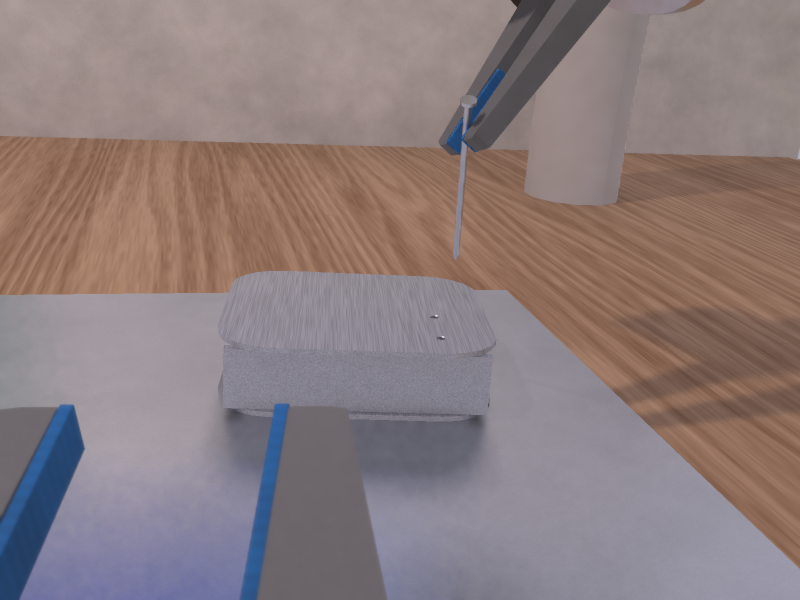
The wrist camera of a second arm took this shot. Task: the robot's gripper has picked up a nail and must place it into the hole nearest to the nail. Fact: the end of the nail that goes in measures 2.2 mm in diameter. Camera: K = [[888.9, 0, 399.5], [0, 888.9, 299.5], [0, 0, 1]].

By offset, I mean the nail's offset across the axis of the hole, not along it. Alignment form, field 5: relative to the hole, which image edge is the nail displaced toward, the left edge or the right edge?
Right edge

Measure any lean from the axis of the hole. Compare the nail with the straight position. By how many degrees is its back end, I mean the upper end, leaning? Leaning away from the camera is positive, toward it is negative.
-28°

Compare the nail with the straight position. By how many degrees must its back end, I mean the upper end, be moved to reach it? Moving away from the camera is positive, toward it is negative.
+28°

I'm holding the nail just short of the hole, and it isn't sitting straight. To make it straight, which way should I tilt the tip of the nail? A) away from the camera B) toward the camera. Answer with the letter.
B

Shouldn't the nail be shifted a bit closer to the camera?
No

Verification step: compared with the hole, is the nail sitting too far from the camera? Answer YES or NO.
NO
